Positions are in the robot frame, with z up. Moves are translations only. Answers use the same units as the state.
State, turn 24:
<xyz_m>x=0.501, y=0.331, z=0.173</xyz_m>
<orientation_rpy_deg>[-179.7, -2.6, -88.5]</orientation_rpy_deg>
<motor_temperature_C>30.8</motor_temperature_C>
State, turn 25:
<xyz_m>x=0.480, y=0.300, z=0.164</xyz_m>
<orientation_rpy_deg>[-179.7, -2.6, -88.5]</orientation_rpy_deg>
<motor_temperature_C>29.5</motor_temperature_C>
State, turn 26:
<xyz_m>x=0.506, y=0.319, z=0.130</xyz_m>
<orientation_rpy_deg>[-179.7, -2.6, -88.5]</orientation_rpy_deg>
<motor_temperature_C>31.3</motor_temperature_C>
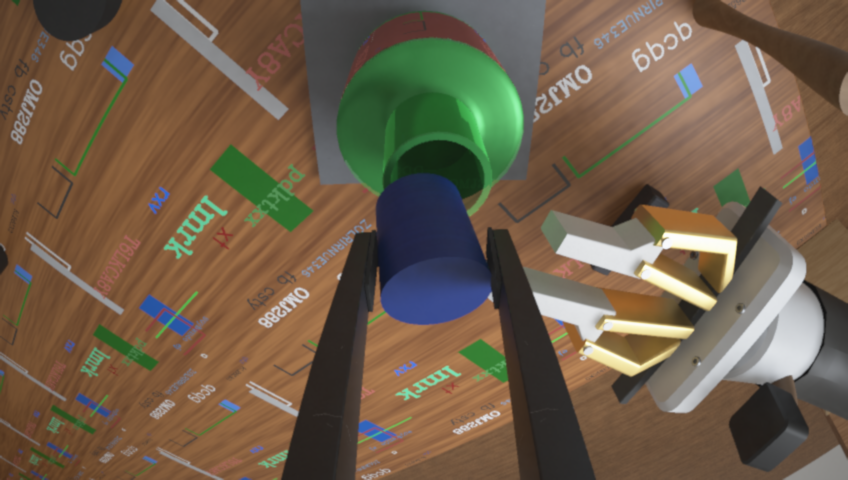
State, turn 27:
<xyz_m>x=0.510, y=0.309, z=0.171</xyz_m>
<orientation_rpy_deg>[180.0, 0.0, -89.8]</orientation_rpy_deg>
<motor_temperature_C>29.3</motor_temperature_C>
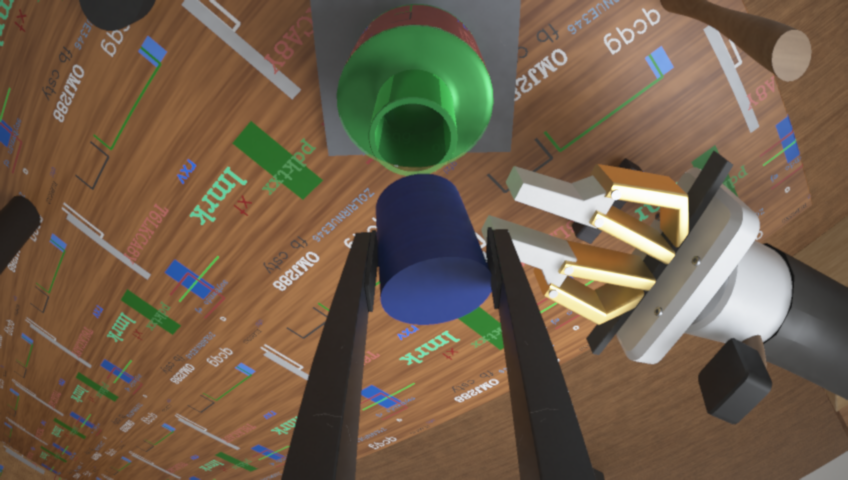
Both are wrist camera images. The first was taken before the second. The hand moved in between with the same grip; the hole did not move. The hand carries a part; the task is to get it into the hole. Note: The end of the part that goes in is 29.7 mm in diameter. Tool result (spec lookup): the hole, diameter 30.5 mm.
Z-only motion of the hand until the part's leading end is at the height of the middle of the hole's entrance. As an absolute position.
x=0.510, y=0.309, z=0.126
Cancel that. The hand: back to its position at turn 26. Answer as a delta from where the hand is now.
x=-0.004, y=0.010, z=-0.041
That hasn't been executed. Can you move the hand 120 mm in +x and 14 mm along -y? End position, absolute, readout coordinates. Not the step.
x=0.630, y=0.295, z=0.171
